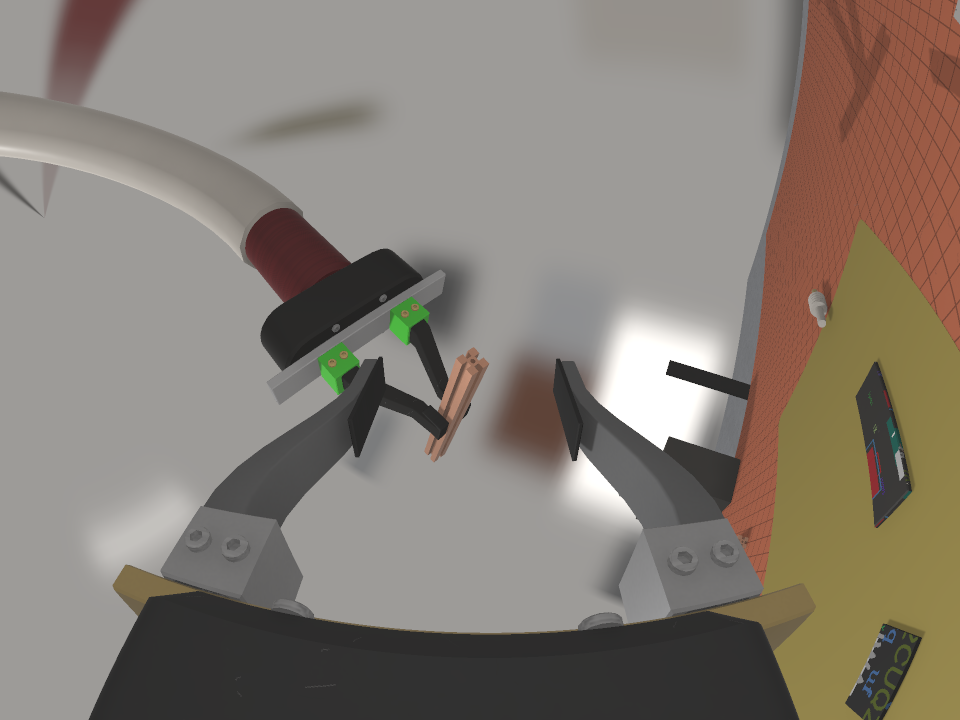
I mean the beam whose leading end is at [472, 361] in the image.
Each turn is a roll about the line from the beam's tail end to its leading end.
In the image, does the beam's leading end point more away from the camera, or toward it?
toward
